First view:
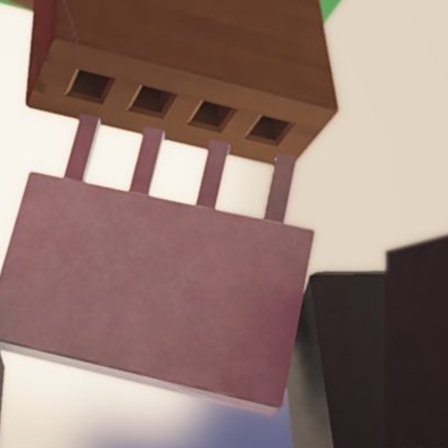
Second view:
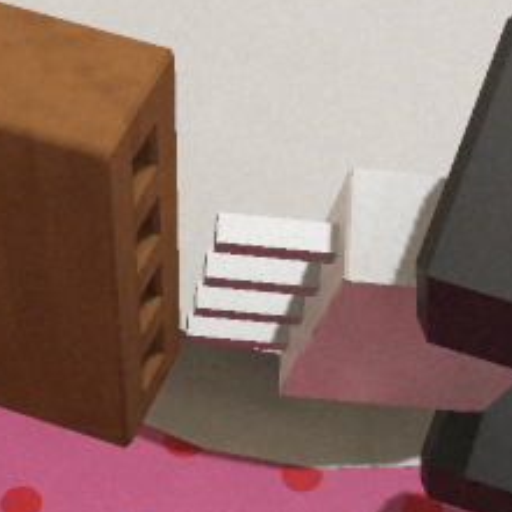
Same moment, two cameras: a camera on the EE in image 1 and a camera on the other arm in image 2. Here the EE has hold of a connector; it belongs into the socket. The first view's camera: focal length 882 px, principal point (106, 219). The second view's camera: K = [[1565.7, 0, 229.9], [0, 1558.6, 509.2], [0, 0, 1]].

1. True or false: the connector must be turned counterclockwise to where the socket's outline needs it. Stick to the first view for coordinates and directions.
False
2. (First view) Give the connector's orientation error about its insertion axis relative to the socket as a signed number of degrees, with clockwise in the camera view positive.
-21.2°
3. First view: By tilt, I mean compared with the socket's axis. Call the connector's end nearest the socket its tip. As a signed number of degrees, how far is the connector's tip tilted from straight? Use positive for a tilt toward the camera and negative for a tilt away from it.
+16.4°
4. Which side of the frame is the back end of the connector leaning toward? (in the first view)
Left
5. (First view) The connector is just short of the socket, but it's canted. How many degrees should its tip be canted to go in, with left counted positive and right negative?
+14.9°
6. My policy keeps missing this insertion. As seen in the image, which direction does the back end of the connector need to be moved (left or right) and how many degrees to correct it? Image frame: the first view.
Right, 14.9 degrees
